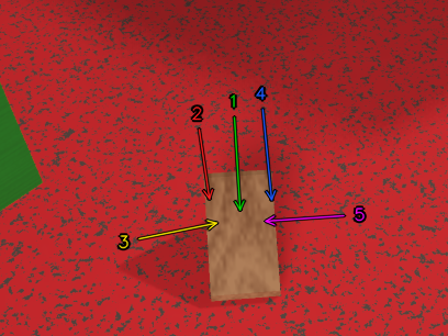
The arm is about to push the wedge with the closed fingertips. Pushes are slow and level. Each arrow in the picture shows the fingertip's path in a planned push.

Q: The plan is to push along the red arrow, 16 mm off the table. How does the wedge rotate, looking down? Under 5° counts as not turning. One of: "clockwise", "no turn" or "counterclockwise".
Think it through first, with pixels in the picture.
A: The push goes from (199, 128) to (209, 198).
In the picture, it goes mostly down.
The center of mass is at (241, 230). Projected to the push's height, it's at (240, 216).
The push's line passes left of the center of mass.
Pushing down, left of the center of mass, turns it counterclockwise.
Answer: counterclockwise
